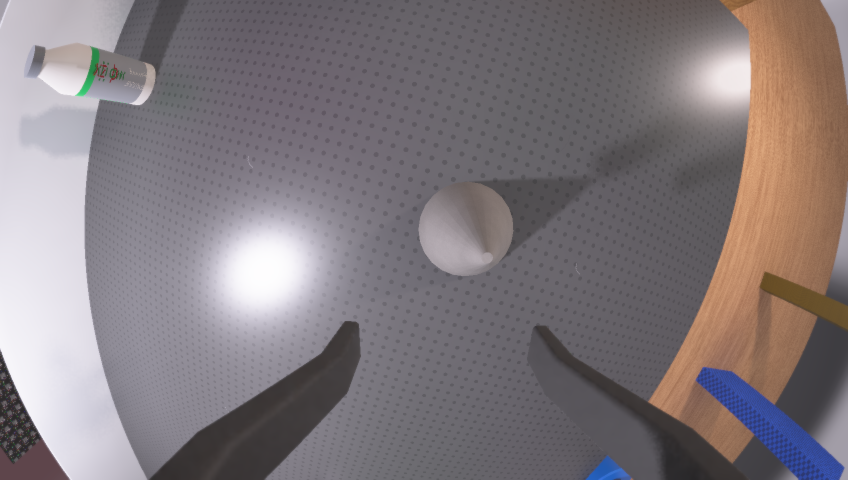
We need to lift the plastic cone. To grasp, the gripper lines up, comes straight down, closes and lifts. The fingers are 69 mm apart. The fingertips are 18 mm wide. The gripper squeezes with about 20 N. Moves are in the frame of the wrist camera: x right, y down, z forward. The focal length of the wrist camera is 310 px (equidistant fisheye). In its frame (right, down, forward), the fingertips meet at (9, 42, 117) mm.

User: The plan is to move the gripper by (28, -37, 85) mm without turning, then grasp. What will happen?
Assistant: It's held firmly, and lifts cleanly.
